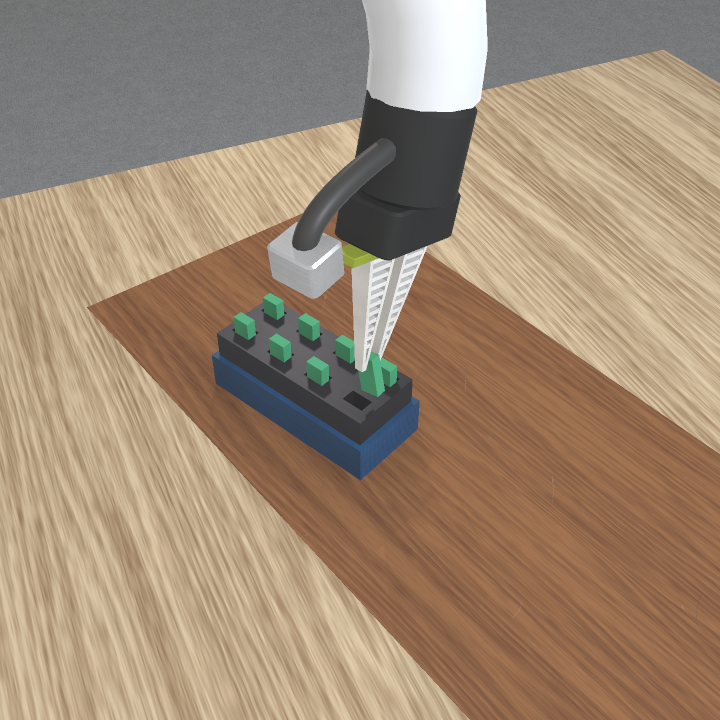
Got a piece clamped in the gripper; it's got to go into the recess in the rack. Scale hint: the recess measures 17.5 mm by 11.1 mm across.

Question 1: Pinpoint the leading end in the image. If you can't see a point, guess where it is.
(373, 390)
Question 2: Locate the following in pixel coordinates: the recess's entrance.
(357, 400)
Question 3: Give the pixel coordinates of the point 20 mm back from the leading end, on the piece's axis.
(369, 367)
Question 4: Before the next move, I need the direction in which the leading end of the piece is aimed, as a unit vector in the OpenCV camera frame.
[0.14, 0.78, 0.61]
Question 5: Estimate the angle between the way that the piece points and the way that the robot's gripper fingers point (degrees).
19°
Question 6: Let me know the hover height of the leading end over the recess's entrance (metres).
0.012 m
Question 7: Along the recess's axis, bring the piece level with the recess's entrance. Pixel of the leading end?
(373, 402)
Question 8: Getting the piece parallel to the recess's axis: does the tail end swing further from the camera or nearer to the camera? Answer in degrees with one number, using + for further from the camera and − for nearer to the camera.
-5
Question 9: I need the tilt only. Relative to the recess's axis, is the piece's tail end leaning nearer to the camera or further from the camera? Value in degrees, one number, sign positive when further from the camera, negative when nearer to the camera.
5
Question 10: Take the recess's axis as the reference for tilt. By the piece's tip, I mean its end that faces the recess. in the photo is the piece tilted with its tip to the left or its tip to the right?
right
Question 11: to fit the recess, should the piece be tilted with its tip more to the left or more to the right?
left
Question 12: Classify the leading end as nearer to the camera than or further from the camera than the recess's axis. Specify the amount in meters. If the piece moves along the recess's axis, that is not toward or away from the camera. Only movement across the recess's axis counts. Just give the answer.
nearer, 0.002 m
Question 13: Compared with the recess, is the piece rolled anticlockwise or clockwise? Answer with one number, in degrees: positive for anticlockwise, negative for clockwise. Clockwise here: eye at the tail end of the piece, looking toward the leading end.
1
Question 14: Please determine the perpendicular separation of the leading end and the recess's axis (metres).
0.011 m
